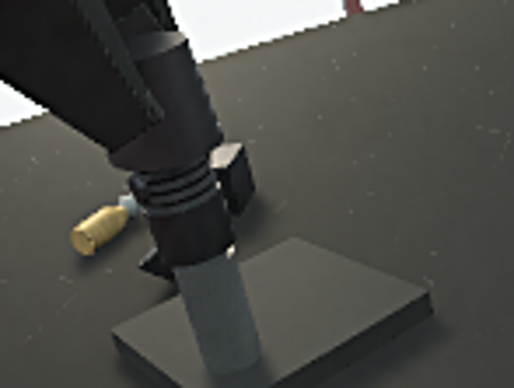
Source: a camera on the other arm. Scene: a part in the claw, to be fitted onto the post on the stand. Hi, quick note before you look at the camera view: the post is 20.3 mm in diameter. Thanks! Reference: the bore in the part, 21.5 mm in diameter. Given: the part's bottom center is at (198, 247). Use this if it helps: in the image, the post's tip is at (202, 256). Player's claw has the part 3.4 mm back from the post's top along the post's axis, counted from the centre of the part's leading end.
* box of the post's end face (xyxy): [171, 241, 233, 272]
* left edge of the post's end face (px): (171, 265)
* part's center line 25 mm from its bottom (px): (174, 176)
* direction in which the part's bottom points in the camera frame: [0.25, 0.90, 0.35]
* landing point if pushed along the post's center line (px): (201, 257)
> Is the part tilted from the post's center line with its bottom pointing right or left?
right
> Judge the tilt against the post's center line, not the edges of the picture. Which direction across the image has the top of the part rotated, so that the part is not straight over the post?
Left
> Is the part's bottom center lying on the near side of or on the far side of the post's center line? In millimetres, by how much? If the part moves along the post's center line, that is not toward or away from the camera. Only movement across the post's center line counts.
Hard to tell from this view: somewhere between 9.0 mm to the near side and 3.0 mm to the far side. I'd look again from closer, or from another side.
